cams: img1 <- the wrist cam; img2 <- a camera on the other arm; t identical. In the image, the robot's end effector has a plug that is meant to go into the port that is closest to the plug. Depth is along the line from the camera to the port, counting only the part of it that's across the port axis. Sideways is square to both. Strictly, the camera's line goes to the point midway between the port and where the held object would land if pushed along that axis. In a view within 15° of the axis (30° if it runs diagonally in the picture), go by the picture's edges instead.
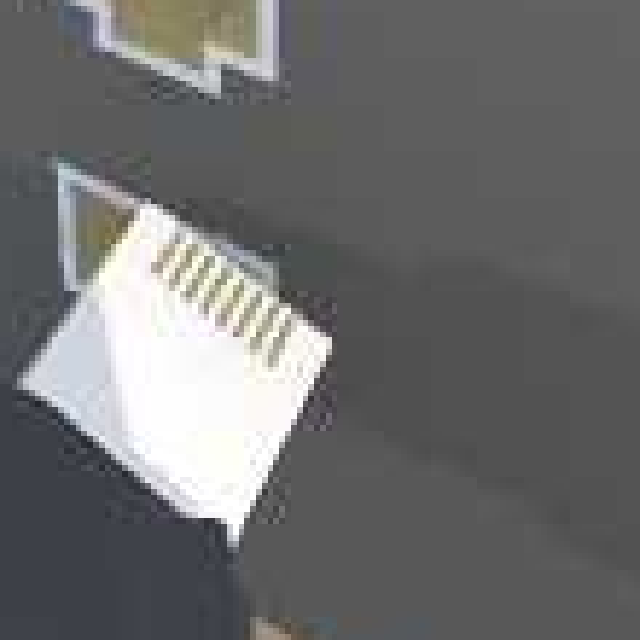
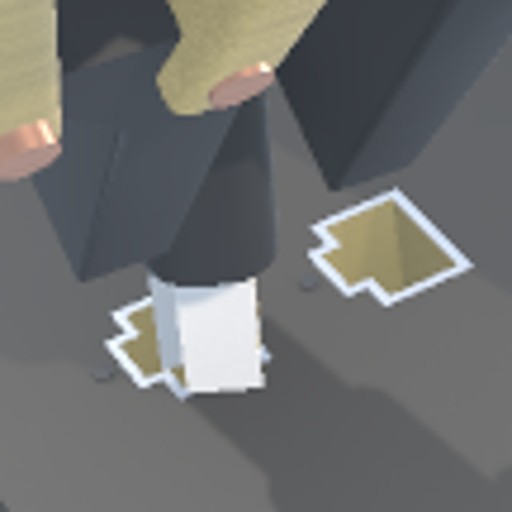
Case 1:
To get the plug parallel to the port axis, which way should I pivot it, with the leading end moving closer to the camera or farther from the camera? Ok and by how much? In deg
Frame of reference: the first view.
closer, 4 degrees

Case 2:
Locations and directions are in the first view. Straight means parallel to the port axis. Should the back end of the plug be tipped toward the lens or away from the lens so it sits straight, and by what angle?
Away from the lens, 4°

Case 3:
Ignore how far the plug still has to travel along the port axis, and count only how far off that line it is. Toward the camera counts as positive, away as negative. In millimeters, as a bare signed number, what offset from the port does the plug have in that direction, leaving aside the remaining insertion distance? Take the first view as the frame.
3.2

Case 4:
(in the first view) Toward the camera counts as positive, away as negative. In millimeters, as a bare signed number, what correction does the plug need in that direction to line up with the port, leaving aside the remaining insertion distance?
-3.2

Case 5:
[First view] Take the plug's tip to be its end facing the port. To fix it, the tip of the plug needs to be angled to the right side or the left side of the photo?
It needs to be angled to the right side.

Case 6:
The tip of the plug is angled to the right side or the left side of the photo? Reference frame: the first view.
It is angled to the left side.

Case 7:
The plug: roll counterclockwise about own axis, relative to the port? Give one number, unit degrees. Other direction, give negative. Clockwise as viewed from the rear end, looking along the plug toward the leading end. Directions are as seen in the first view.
-25

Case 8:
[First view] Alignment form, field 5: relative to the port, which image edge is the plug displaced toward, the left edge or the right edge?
Right edge

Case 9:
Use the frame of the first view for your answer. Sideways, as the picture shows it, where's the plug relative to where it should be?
Too far right
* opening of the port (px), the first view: [163, 275]
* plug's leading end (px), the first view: [216, 301]
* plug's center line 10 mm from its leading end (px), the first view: [132, 442]
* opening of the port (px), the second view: [190, 335]
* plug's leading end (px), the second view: [222, 344]
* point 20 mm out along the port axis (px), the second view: [152, 153]
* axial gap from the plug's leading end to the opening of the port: 0.0011 m
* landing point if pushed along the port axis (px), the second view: [224, 354]
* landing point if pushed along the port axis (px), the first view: [227, 288]
